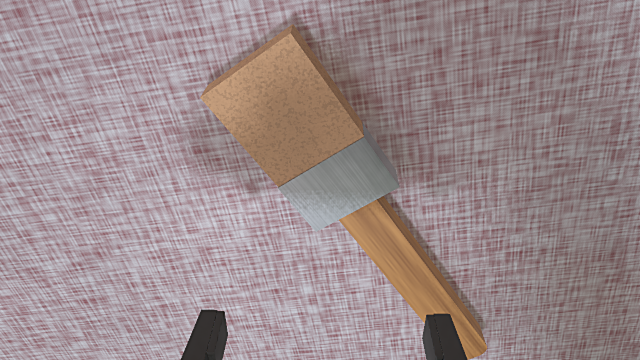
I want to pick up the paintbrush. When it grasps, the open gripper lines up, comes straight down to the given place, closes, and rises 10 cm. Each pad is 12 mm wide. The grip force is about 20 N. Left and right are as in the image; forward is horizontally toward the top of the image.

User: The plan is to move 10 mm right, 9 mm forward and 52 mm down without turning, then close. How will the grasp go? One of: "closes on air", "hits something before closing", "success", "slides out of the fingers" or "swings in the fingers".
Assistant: success

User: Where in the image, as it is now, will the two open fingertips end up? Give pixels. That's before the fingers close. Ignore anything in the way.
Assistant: [270, 209] and [428, 211]

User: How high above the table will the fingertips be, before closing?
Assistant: 8 mm

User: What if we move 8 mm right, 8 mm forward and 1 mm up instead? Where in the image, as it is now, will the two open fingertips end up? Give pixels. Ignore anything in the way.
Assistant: [247, 307] and [451, 310]
